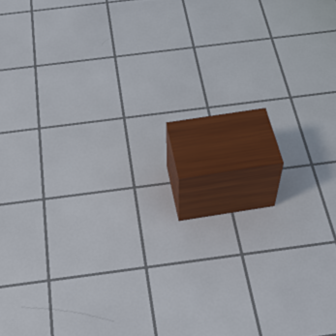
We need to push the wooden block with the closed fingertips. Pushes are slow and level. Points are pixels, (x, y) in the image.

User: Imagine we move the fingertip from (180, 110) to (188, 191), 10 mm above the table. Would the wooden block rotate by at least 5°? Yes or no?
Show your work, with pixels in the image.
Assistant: In the image, it goes mostly down.
The center of mass is at (221, 165). Projected to the push's height, it's at (220, 172).
The push's line passes left of the center of mass.
Pushing down, left of the center of mass, turns it counterclockwise.
Answer: Yes
